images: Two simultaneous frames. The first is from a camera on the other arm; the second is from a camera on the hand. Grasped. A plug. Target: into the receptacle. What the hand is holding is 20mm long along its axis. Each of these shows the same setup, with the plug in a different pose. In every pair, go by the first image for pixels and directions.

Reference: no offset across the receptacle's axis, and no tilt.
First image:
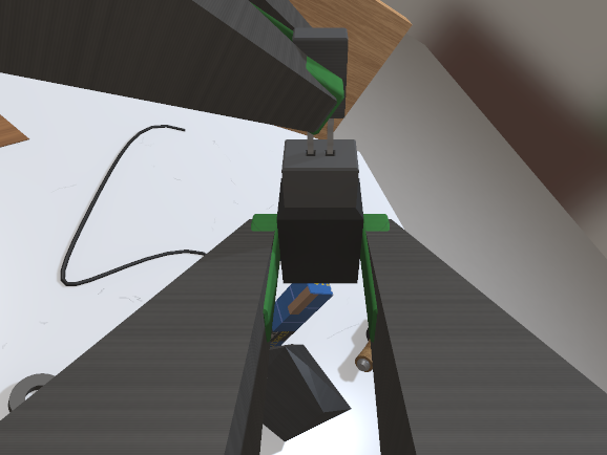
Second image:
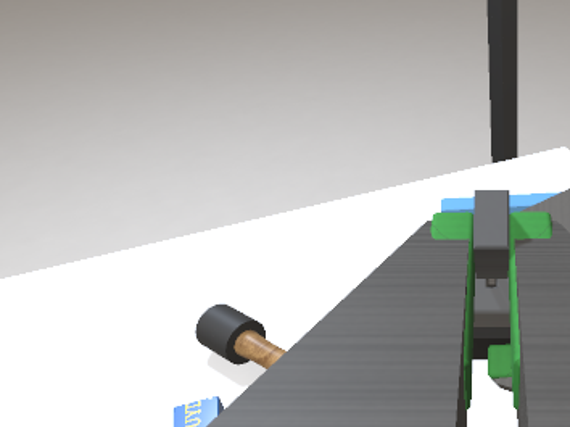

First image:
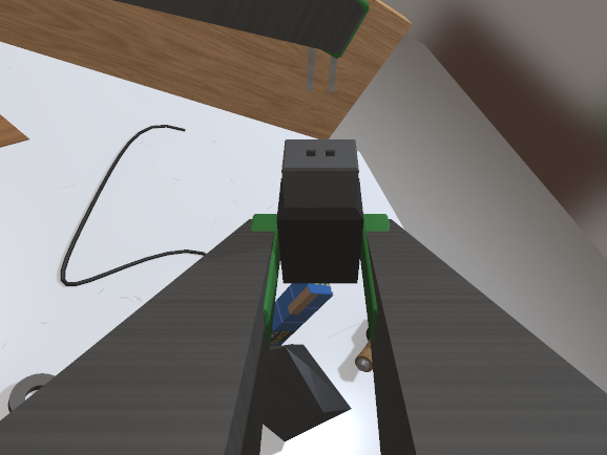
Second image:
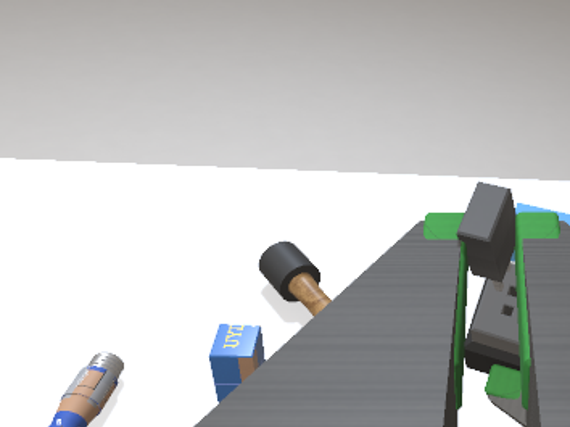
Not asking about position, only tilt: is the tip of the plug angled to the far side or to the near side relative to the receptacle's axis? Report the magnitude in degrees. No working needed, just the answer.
Near side, 10°
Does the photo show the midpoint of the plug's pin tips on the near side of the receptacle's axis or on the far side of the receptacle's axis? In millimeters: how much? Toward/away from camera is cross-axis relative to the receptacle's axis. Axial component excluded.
Far side, 2 mm
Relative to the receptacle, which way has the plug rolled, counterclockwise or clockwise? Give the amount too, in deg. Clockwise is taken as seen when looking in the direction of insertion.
Clockwise, 2°
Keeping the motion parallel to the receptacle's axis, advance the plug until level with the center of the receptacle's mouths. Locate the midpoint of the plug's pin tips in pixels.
(320, 148)

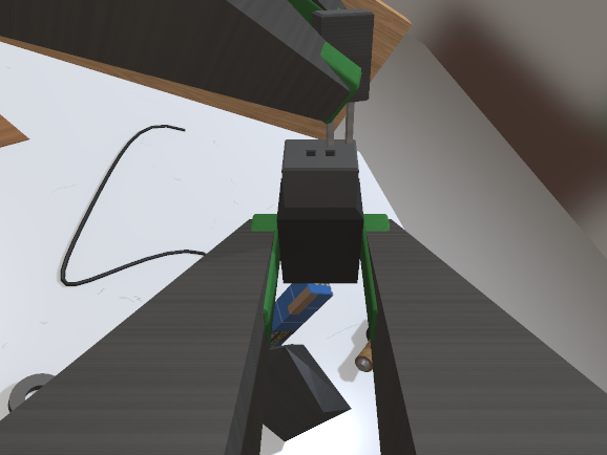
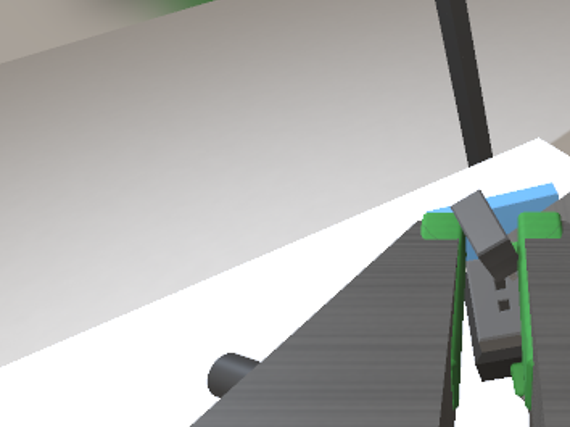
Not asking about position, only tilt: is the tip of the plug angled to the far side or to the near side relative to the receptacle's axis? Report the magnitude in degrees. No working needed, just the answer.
Near side, 10°
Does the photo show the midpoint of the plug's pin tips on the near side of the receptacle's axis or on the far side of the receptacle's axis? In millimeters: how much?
Near side, 1 mm
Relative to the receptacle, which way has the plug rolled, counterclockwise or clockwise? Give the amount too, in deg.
Counterclockwise, 18°
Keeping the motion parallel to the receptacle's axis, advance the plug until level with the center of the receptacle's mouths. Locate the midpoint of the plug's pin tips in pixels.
(338, 157)
